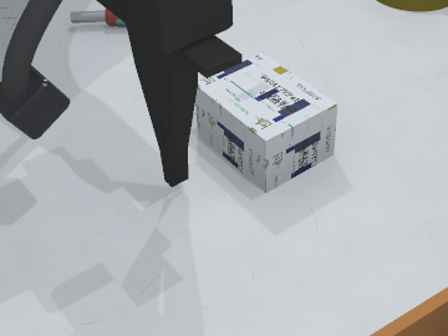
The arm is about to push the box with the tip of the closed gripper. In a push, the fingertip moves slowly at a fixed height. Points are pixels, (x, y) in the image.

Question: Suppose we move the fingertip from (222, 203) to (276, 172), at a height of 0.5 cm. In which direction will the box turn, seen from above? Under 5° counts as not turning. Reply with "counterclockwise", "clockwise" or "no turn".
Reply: counterclockwise
